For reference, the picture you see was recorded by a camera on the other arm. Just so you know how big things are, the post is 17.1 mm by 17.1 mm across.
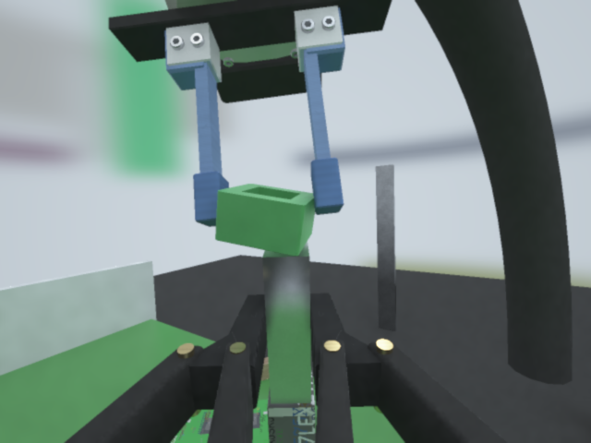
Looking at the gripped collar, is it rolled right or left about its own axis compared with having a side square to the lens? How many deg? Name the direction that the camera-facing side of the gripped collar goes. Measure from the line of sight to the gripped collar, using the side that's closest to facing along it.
16° left
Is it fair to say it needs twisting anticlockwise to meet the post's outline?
Yes
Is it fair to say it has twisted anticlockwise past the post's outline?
No
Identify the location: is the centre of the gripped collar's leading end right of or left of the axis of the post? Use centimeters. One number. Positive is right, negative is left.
-0.7
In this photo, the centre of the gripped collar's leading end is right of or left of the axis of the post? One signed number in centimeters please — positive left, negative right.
+0.7
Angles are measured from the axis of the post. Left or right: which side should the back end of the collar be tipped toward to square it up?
Left
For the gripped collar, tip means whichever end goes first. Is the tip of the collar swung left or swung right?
It's swung left.
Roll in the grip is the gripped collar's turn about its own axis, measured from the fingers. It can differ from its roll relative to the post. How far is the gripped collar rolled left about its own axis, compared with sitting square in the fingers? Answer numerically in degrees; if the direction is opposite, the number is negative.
+13
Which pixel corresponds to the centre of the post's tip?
[286, 248]
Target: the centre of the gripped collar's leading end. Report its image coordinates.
[268, 236]
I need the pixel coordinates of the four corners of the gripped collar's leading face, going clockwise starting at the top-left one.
[213, 240], [247, 221], [312, 233], [297, 257]
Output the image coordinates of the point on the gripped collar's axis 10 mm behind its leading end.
[271, 211]
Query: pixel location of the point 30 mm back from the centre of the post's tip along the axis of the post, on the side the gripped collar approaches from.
[284, 171]
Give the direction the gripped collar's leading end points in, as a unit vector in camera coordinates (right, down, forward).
[-0.13, 0.96, 0.25]
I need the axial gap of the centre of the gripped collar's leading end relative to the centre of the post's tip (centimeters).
0.5
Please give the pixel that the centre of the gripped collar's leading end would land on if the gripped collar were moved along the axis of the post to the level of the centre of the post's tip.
[268, 249]
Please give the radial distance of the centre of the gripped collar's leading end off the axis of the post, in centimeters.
0.7
